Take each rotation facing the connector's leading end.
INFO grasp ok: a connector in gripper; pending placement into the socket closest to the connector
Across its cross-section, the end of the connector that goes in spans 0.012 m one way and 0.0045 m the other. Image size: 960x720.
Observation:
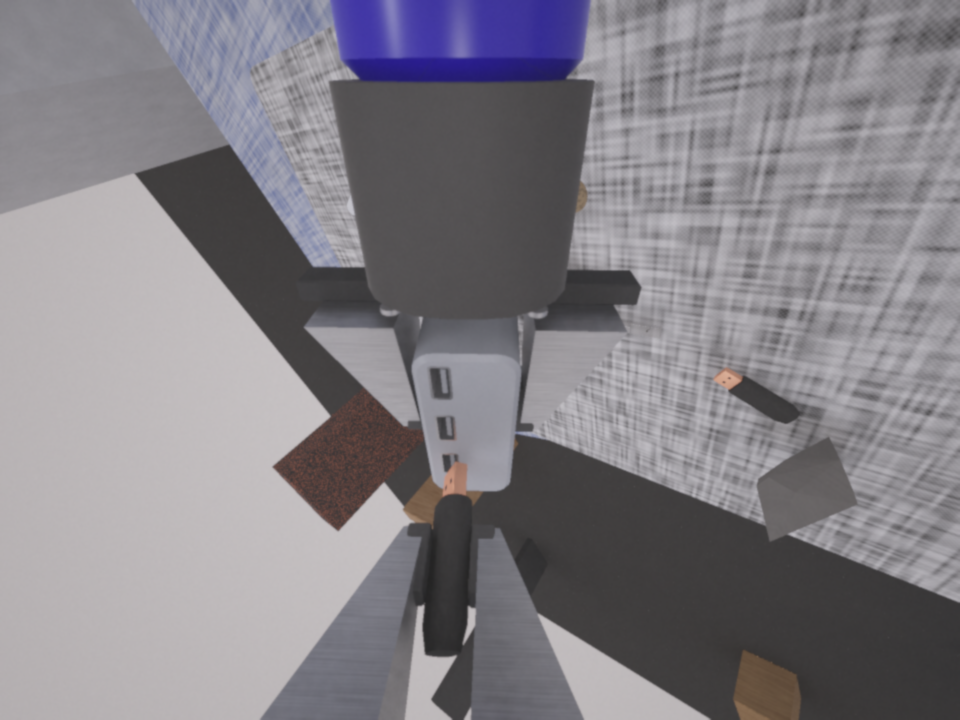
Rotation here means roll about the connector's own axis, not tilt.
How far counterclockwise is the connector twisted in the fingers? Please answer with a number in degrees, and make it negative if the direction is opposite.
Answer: 22
